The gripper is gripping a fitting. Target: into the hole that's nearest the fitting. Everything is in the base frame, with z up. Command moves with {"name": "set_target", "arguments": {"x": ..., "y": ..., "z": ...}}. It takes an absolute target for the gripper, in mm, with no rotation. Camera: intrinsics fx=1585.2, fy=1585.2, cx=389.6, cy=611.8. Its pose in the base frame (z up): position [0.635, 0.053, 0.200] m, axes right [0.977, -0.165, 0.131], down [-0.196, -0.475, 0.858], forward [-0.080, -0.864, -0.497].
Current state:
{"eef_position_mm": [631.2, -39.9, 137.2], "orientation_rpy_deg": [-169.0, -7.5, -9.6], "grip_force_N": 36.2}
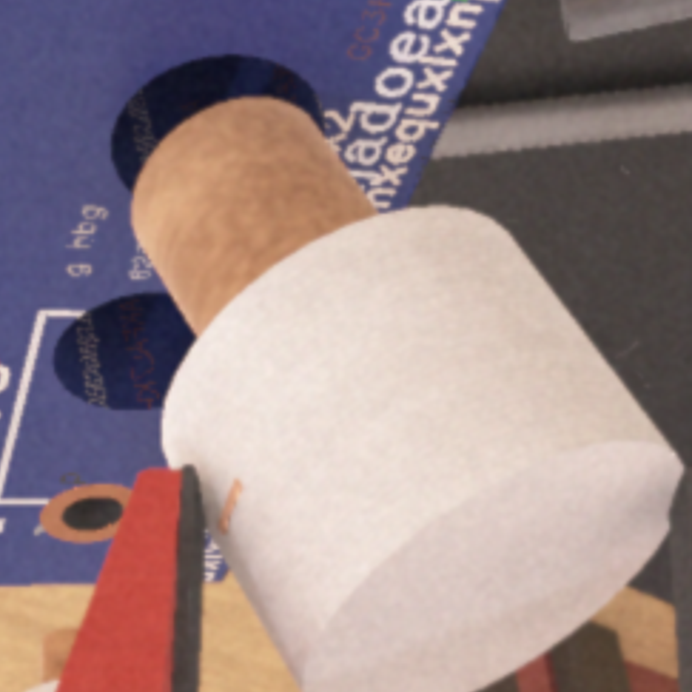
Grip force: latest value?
36.2 N

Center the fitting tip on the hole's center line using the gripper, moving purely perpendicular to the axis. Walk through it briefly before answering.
Now at [631.2, -39.9, 137.2]
Move by [0.5, 2.0, 0.1]
x: 631.2 + 0.5 = 631.7
y: -39.9 + 2.0 = -37.9
z: 137.2 + 0.1 = 137.3
Final answer: {"name": "set_target", "arguments": {"x": 631.7, "y": -37.9, "z": 137.3}}
